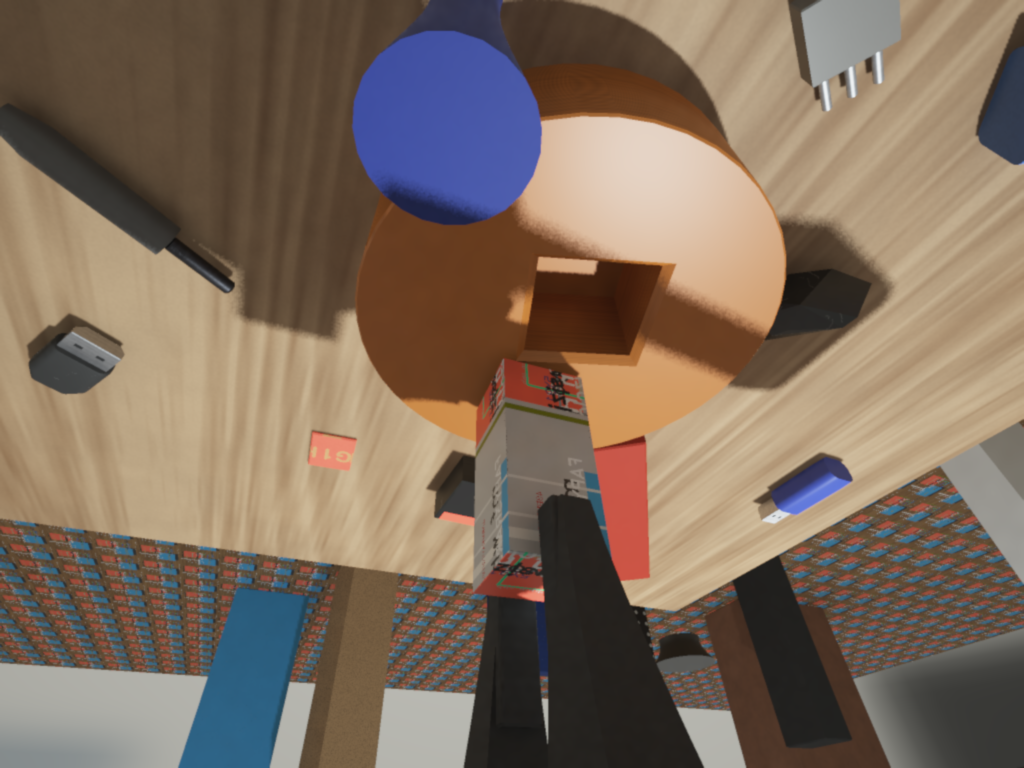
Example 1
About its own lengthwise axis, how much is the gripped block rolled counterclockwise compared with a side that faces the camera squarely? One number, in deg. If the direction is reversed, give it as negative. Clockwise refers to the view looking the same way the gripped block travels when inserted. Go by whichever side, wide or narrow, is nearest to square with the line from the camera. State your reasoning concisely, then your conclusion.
Across its tip, its midline runs from (489, 385) to (563, 402)
Square to the camera, that would run from (487, 396) to (567, 391)
So it's rolled about 25° clockwise
So: -25

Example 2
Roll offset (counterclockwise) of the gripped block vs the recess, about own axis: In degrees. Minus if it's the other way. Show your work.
Across its tip, its midline runs from (489, 385) to (563, 402)
Matched to the recess, that would run from (487, 392) to (566, 395)
So it's rolled about 15° clockwise
So: -15

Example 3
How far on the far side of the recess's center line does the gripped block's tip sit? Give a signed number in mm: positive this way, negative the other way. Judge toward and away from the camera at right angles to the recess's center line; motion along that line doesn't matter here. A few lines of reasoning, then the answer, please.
Tip at (527, 394), recess at (589, 316)
Gap along the axis ≈ 1.0 mm
Pushed straight in, it lands at (527, 391)
Its miss has a component of 66.0 px farther from the camera
Scale that way ≈ 2.79 px/mm
Offset = 66.0 / 2.79 = 23.7 mm
So: 23.7
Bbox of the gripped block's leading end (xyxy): [476, 357, 581, 425]
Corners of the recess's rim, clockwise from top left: (539, 262), (664, 270), (630, 360), (524, 355)
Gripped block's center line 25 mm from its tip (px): (532, 472)
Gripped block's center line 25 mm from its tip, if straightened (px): (532, 472)
